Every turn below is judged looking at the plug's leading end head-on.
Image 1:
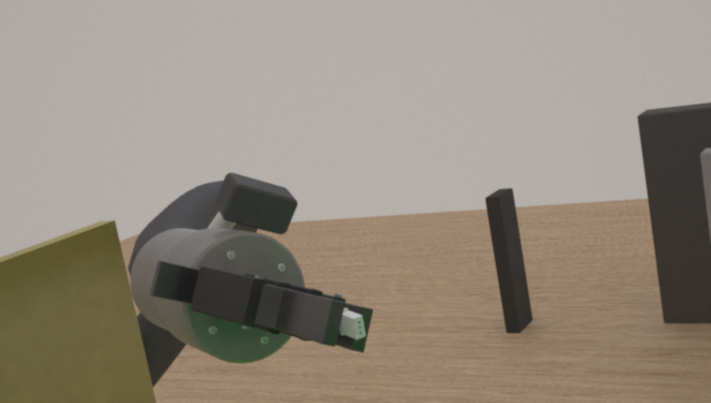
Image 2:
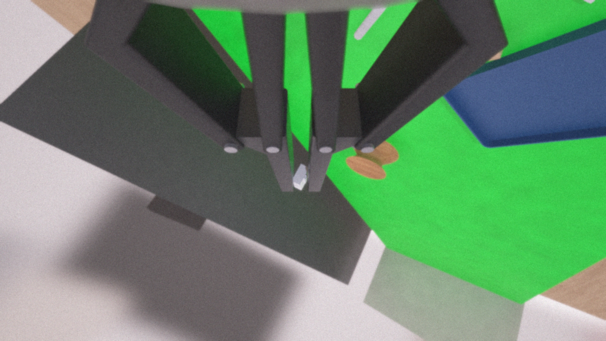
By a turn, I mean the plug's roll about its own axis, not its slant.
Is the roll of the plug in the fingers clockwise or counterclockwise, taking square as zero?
Counterclockwise

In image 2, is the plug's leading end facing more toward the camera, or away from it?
Away
